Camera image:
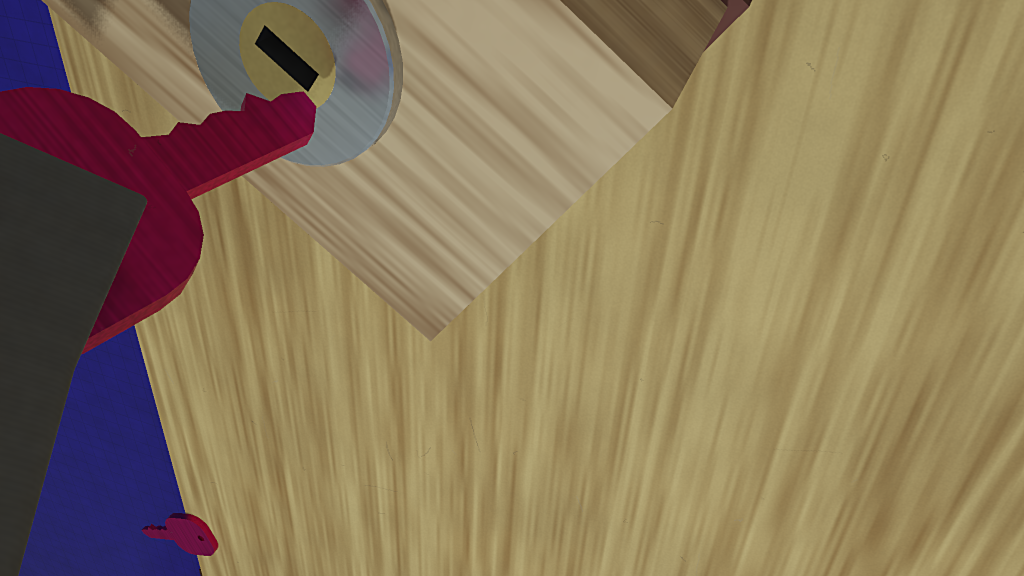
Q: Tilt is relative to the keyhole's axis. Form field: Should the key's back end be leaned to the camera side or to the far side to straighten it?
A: The back end should be leaned 14° to the camera side.
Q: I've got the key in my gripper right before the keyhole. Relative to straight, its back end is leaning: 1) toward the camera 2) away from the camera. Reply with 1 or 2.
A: 2
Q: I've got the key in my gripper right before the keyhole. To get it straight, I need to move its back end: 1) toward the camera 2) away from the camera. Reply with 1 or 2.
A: 1
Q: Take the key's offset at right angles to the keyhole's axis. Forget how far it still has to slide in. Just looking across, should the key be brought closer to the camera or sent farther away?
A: farther away
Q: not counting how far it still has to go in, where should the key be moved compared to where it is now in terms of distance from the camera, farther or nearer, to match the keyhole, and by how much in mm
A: farther, 3 mm
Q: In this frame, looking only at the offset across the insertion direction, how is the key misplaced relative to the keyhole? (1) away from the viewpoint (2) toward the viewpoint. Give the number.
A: 2
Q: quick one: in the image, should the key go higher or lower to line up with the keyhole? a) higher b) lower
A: a
